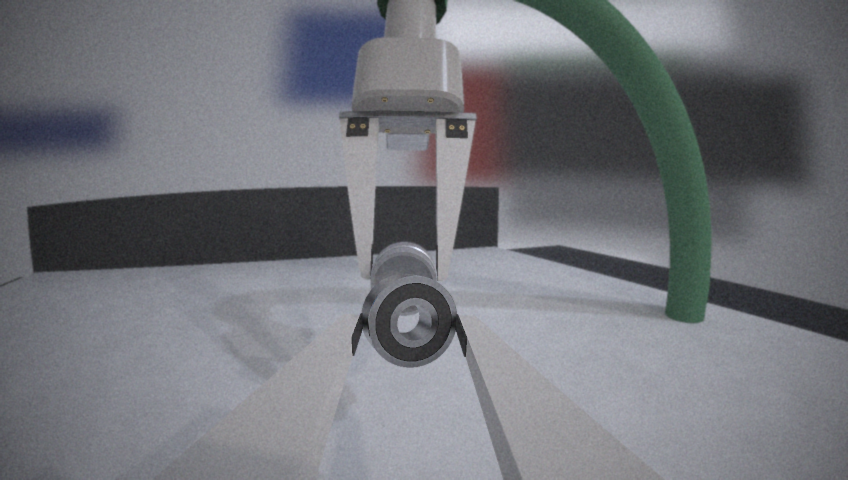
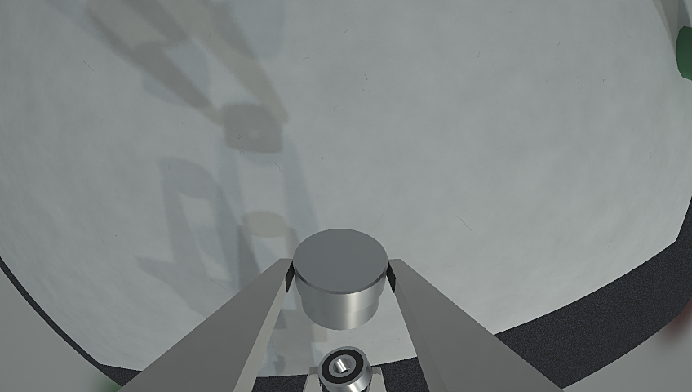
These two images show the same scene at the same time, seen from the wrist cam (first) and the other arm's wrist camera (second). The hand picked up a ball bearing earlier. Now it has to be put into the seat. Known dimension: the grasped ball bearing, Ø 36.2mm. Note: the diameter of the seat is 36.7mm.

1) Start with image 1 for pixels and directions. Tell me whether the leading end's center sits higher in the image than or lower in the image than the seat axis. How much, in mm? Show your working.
Leading end at [403, 316], seat at [403, 284]
Gap along the axis ≈ 71.1 mm
Pushed straight in, it lands at [405, 275]
Its miss has a component of 9.4 px toward the top of the picture
Scale that way ≈ 1.58 px/mm
Offset = 9.4 / 1.58 = 5.9 mm
So: Higher, 5.9 mm
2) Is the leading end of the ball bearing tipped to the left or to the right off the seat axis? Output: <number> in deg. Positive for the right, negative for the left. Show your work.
Leading end at [403, 316]
10 mm back along its center line: [411, 321]
If it were straight, that would be at [403, 325]
The difference has a component of 8.0 px to the right
At about 2.56 px/mm, that's 8.0 / 2.56 = 3.1 mm
Its tail end leans asin(3.1 / 10) = 18° that way, so its leading end points to the left
So: -18
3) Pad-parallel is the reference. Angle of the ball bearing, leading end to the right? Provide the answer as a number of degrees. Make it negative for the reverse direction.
-18
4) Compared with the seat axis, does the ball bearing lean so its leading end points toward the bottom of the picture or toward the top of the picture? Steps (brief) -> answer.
Leading end at [403, 316]
10 mm back along its center line: [411, 321]
If it were straight, that would be at [403, 325]
The difference has a component of 4.0 px toward the top of the picture
At about 2.36 px/mm, that's 4.0 / 2.36 = 1.7 mm
Its tail end leans asin(1.7 / 10) = 10° that way, so its leading end points toward the bottom of the picture
So: Down
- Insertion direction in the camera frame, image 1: [-0.04, -0.15, 0.99]
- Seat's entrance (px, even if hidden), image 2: [340, 298]
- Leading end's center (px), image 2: [342, 365]
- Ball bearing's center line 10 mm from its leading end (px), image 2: [346, 373]
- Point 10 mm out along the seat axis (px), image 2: [340, 309]
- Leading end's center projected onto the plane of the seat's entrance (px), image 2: [342, 306]
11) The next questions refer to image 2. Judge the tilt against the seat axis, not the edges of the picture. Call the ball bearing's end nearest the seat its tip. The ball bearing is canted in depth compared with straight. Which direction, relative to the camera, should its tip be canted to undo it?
Toward the camera
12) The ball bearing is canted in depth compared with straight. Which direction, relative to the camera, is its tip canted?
Away from the camera
